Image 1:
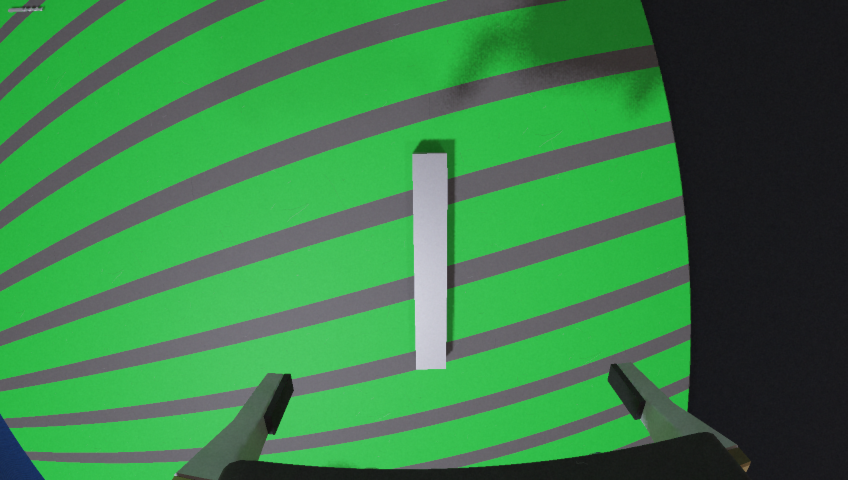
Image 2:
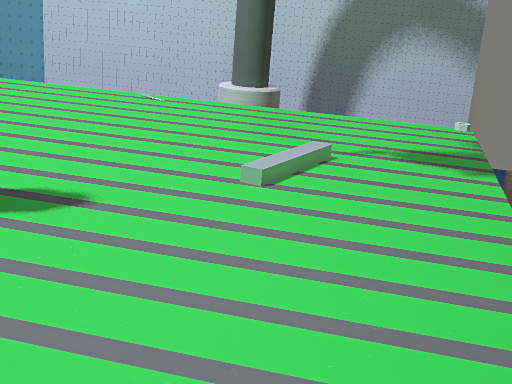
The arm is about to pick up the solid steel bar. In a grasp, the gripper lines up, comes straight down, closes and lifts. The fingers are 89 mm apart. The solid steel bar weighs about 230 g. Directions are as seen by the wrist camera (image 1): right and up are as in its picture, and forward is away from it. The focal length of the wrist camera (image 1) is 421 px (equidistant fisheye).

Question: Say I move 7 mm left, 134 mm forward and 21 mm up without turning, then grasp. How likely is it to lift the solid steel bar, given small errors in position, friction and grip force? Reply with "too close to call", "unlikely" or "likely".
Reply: likely

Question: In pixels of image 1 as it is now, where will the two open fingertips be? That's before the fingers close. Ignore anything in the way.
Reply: (349, 270) and (502, 268)

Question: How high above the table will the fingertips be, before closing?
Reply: 3 mm

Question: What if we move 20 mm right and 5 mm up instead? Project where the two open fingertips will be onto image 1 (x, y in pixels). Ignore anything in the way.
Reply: (362, 366) and (666, 348)

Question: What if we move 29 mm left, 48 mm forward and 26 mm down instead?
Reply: (264, 398) and (485, 401)
